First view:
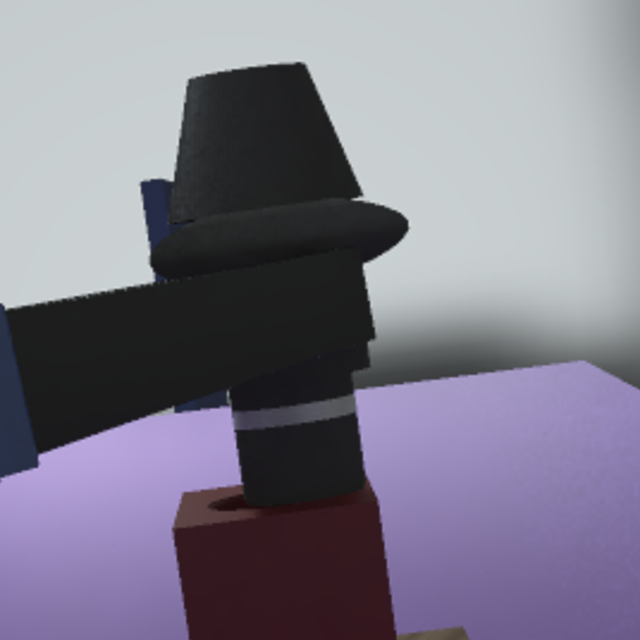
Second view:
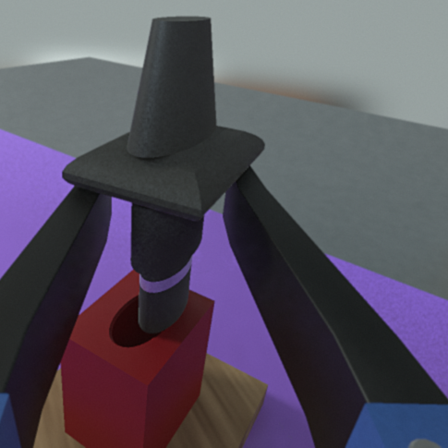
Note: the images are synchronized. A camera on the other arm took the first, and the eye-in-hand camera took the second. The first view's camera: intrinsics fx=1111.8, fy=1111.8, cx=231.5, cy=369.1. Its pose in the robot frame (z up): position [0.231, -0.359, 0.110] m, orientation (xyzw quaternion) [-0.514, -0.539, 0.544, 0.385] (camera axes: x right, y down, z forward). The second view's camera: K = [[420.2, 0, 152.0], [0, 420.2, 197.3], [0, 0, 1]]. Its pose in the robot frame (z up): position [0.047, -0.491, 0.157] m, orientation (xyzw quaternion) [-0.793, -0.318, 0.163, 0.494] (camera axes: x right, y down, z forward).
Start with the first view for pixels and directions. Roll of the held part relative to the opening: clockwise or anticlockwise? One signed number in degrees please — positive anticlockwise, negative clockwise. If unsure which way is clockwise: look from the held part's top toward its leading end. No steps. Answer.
4
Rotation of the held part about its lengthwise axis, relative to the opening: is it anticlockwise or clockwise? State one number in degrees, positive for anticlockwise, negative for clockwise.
4
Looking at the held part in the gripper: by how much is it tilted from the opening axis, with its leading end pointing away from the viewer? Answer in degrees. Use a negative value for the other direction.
-1
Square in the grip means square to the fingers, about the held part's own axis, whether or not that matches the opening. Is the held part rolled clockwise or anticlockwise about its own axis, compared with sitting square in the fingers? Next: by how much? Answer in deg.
28° clockwise
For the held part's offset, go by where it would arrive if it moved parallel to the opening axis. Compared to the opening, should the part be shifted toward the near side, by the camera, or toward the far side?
Toward the far side, 3.9 mm.
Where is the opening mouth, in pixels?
(276, 497)
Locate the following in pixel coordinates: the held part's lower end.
(306, 495)
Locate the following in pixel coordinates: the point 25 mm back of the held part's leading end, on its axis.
(291, 391)
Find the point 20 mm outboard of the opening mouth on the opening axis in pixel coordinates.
(264, 415)
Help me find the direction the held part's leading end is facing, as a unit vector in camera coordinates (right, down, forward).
[0.14, 0.99, 0.09]
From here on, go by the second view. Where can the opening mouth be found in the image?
(145, 315)
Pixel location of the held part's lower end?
(164, 308)
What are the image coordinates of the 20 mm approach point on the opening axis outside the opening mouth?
(147, 271)
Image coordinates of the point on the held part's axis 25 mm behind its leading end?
(168, 252)
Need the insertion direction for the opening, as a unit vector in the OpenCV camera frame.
[-0.06, 0.89, 0.46]
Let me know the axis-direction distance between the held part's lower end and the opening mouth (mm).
0.3
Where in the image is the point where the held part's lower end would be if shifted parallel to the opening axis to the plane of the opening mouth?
(164, 309)
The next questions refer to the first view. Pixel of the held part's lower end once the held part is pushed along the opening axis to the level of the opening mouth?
(306, 496)
